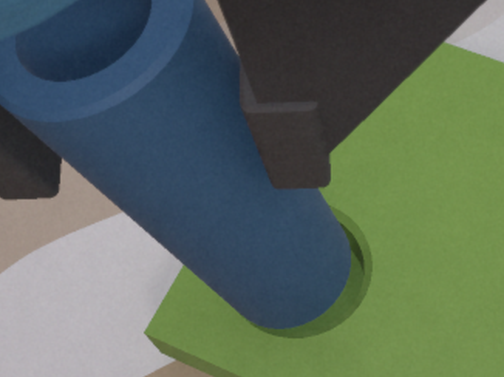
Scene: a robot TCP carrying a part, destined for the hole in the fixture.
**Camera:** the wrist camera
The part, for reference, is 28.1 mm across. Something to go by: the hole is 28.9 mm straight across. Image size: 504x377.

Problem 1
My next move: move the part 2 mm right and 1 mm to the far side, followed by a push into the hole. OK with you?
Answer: No. Swing the part's upper end 12 deg right and 3 deg to the near side, pivoting on its bottom. Then make that move, and push it straight in.
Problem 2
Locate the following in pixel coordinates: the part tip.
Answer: (287, 265)
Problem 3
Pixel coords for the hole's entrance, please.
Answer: (298, 266)
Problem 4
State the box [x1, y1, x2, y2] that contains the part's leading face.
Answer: [224, 205, 351, 328]
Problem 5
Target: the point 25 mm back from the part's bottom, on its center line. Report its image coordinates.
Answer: (245, 215)
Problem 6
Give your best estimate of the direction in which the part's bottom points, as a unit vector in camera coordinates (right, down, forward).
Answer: [0.21, 0.44, 0.87]
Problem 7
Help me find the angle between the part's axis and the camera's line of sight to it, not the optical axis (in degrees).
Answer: 29
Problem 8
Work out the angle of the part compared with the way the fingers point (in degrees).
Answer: 16
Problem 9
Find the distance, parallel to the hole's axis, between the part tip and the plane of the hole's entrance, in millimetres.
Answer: 5 mm
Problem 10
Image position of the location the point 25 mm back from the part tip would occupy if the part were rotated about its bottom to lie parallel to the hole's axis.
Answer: (273, 213)
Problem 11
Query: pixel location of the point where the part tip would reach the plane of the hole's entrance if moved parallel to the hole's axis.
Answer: (289, 273)
